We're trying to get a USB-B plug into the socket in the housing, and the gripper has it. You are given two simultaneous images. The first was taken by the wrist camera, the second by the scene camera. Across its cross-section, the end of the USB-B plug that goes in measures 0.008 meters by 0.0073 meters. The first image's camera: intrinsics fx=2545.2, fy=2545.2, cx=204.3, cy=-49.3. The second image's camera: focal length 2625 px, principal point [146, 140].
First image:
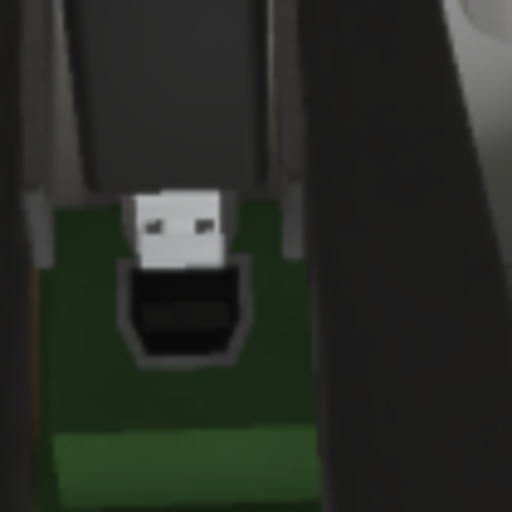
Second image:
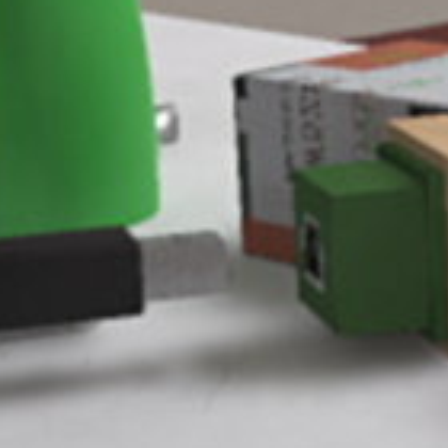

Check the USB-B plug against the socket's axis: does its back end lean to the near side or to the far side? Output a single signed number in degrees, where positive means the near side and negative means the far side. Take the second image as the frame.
0

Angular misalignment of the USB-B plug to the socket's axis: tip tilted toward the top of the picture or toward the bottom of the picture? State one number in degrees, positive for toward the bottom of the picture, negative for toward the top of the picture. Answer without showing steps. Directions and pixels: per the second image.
0
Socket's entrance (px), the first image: [185, 310]
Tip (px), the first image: [180, 223]
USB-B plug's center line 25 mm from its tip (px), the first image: [167, 17]
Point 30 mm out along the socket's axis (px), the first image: [171, 85]
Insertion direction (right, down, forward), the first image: [0.02, 0.60, 0.80]
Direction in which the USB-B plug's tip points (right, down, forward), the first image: [0.02, 0.60, 0.80]
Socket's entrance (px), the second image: [312, 250]
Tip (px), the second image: [221, 260]
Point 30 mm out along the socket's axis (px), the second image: [95, 274]
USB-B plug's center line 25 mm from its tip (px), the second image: [39, 280]
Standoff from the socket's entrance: 12.7 mm
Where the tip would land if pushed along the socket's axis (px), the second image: [312, 250]
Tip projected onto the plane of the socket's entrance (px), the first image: [185, 311]
